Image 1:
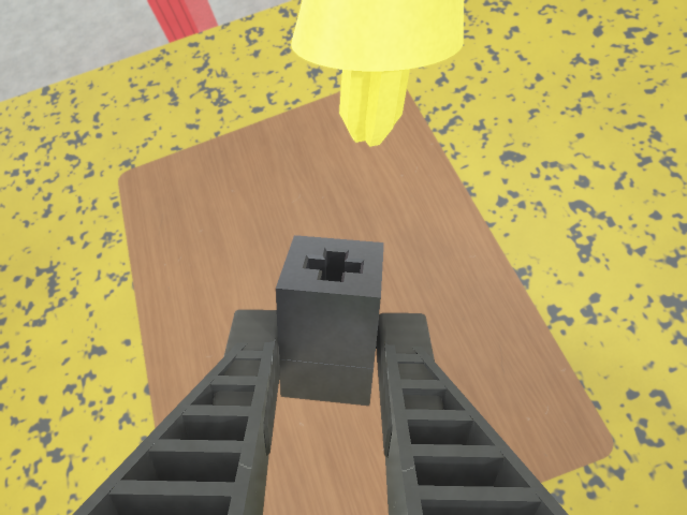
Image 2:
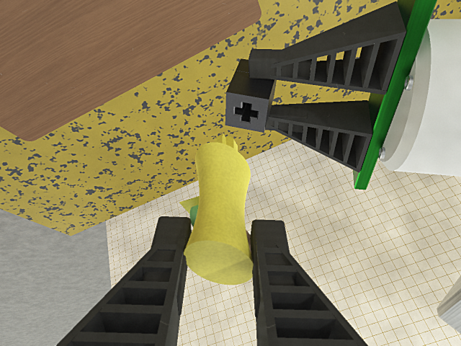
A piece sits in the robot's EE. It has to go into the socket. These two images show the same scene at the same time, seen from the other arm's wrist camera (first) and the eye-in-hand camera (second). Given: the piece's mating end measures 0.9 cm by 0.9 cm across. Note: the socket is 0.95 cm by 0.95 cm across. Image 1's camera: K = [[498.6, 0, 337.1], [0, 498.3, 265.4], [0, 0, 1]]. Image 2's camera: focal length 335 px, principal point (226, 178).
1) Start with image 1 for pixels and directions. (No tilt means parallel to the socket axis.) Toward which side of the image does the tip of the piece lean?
Left

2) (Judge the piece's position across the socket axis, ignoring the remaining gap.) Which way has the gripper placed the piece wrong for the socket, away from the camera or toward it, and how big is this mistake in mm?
Away from the camera, 3.1 mm.

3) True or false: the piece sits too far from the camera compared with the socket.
True

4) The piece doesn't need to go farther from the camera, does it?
No, it doesn't.

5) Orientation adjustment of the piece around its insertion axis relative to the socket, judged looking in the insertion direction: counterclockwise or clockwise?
clockwise

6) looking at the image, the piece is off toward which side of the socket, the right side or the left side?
the right side

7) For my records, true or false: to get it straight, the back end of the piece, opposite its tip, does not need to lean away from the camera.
False

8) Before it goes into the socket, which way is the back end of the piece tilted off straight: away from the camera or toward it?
The back end is tilted 14° toward the camera.

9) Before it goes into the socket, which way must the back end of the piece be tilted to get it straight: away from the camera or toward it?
The back end must be tilted 14° away from the camera.

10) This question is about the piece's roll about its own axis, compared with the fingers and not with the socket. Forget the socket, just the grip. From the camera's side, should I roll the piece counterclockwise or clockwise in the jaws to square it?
clockwise
